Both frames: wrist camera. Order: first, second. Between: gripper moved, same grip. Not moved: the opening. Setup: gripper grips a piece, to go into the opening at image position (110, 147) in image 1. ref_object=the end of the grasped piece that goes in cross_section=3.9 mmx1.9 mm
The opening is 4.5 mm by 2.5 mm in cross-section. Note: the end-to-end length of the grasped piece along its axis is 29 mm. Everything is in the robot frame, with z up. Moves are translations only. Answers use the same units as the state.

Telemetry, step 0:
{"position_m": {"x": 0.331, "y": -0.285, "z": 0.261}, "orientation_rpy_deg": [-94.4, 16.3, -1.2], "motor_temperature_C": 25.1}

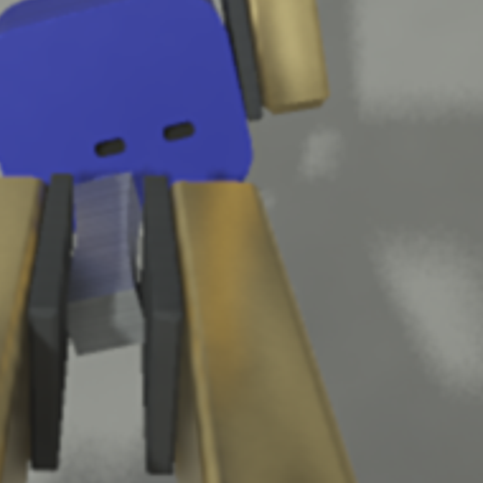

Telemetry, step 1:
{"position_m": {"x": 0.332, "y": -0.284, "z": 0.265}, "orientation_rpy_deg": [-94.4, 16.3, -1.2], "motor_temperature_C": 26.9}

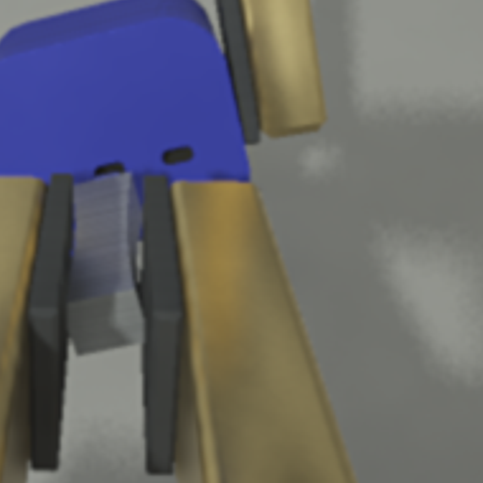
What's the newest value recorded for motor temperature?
26.9 C

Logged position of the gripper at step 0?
{"x": 0.331, "y": -0.285, "z": 0.261}

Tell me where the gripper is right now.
{"x": 0.332, "y": -0.284, "z": 0.265}

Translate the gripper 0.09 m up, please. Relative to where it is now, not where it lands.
{"x": 0.000, "y": 0.000, "z": 0.090}
